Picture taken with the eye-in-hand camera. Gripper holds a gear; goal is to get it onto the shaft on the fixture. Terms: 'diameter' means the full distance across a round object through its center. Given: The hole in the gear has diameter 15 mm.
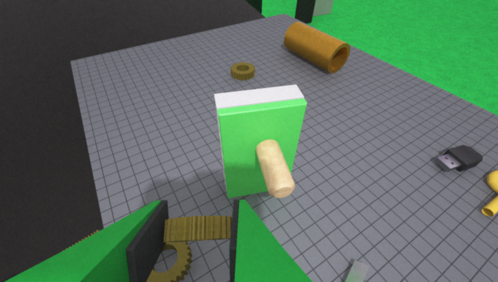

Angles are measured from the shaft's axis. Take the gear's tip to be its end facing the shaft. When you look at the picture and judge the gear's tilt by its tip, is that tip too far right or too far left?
The tip is too far right.

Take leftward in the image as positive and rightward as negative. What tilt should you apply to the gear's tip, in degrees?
9.9°

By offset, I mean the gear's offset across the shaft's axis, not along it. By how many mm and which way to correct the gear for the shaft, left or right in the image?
39.0 mm right

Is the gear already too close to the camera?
Yes

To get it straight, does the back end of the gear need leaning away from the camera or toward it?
Toward the camera
